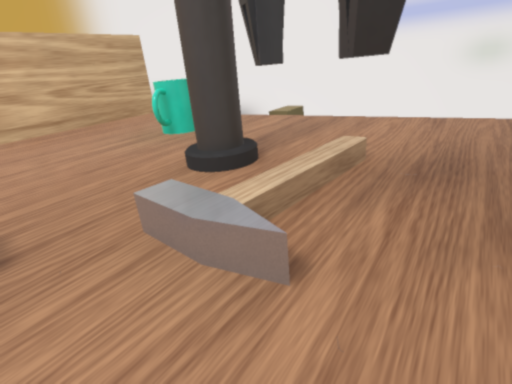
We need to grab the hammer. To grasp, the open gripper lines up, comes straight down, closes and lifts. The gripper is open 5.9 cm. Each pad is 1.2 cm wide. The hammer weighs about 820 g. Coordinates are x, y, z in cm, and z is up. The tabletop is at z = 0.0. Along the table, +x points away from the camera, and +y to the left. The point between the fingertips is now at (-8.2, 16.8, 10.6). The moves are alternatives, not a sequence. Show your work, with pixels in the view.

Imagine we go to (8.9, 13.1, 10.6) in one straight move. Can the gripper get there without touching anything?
Path of the gripper's tip: (304, 61) to (317, 59)
Height above the table: 10.6 cm to 10.6 cm
Nothing is in the way.
Answer: Yes.

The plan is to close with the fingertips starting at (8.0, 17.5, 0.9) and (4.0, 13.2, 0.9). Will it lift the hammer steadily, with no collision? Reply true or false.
Open fingertips: (275, 172) and (328, 183)
Their height above the table: 0.9 cm
Way in: clear.
The fingers overlap it by 1.5 cm from their tips.
Width at the pads: 2.8 cm
Once gripped, the pads press on it head-on.
Weight: about 820 g
Center of mass: (211, 215), 10.4 cm horizontally from the middle of where it's gripped
That's more twist than the pads can resist.
Answer: false

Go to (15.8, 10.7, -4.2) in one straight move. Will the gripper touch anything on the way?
Path of the gripper's tip: (304, 61) to (327, 185)
Height above the table: 10.6 cm to -4.2 cm
After 16.2 cm, a finger hits the hammer at (311, 153).
Answer: Yes.
